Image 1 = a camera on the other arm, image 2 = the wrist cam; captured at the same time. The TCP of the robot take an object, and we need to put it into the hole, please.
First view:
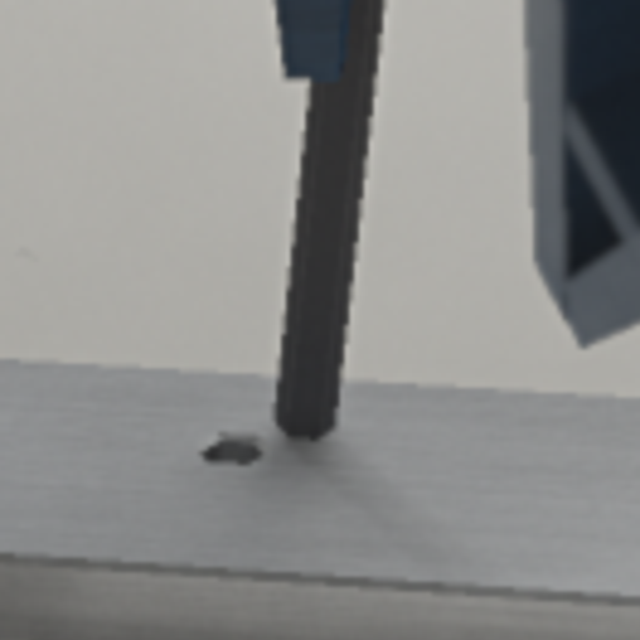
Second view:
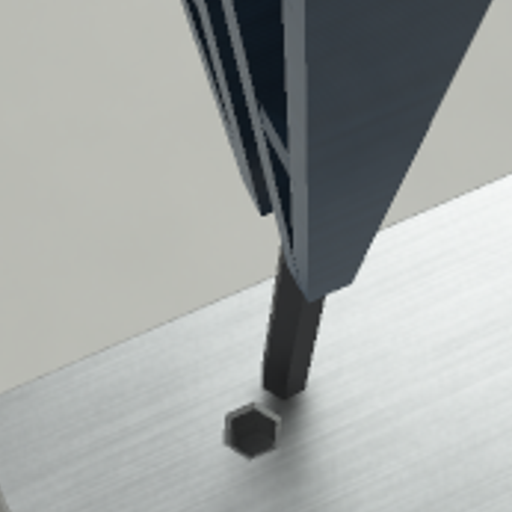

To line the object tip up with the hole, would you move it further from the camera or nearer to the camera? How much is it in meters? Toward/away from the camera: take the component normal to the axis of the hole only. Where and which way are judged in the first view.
nearer, 0.0031 m
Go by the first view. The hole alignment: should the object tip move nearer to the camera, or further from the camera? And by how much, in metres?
nearer, 0.0031 m
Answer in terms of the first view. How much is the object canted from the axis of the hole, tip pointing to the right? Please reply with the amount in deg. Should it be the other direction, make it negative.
-5
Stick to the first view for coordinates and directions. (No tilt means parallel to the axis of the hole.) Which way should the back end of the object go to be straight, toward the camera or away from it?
Away from the camera, by 5°.
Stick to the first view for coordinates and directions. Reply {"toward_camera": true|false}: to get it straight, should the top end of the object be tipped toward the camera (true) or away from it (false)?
{"toward_camera": false}
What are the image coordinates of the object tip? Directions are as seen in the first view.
[304, 427]
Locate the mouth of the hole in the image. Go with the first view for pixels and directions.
[232, 448]
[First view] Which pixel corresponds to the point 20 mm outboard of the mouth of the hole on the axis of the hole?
[232, 239]
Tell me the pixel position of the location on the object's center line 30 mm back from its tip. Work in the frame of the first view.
[338, 124]
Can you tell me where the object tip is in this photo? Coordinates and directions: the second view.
[283, 378]
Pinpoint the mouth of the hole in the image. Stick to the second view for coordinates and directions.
[252, 430]
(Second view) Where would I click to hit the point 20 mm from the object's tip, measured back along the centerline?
[298, 299]
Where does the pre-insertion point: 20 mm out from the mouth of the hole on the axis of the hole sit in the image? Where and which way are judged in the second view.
[239, 353]
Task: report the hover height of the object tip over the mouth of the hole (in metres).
0.0006 m
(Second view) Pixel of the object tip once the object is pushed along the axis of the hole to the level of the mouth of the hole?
[283, 380]
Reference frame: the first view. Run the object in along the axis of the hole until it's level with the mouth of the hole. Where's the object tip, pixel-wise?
[304, 433]
